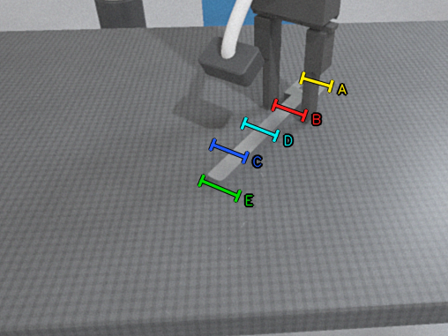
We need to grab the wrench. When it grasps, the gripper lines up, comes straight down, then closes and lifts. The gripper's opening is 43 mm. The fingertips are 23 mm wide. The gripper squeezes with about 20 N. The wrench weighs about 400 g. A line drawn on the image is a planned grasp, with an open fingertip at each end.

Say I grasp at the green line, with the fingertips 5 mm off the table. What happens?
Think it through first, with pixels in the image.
Open fingertips: (201, 180) and (237, 195)
Way in: clear.
The fingers overlap it by 6 mm from their tips.
Width at the pads: 18 mm
Once gripped, the pads press on it head-on.
Weight: about 400 g
Center of mass: (274, 122), 118 mm horizontally from the middle of where it's gripped
That's more twist than the pads can resist.
Answer: It swings in the fingers, since they grip too far from its center of mass.
